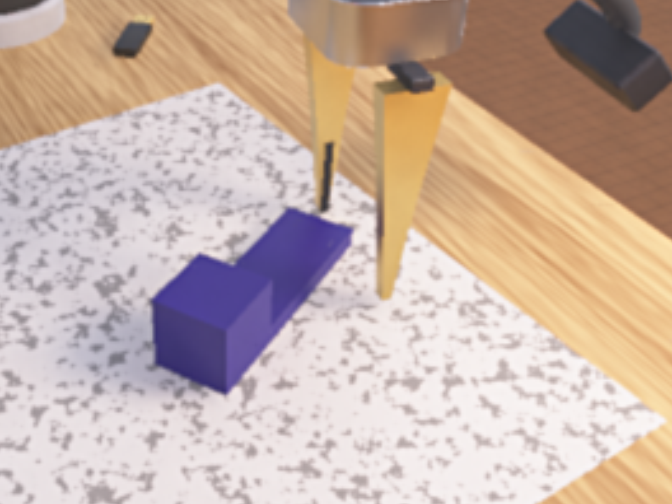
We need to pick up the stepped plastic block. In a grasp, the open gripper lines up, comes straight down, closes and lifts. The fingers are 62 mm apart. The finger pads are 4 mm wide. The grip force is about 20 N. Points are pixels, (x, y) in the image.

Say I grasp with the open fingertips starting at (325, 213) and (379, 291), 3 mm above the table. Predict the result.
It slips out as the fingers close.
